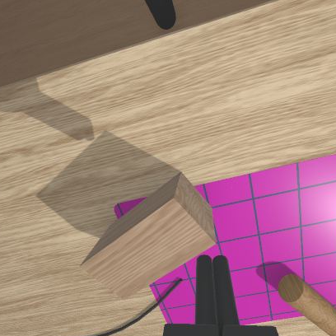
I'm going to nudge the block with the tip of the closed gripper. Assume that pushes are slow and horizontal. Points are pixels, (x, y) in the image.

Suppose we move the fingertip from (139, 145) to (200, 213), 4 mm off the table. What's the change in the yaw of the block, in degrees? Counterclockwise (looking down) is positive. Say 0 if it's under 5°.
-53
